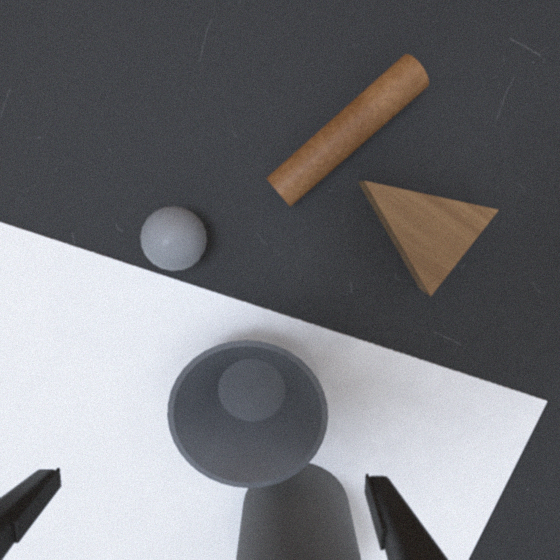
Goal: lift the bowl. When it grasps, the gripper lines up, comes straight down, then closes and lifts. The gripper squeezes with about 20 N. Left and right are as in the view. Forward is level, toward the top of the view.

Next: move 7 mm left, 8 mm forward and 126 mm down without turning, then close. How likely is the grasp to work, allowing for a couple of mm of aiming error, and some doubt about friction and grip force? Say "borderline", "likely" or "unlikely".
unlikely

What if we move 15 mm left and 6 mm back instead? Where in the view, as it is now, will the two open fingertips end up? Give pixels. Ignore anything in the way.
(15, 495) and (315, 501)

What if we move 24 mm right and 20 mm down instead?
(161, 439) and (424, 444)

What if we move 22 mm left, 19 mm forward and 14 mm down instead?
(7, 395) and (289, 400)

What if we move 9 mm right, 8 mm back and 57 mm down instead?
(149, 409) and (359, 413)

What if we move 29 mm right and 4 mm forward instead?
(156, 464) and (462, 470)

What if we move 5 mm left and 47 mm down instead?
(108, 401) and (330, 406)
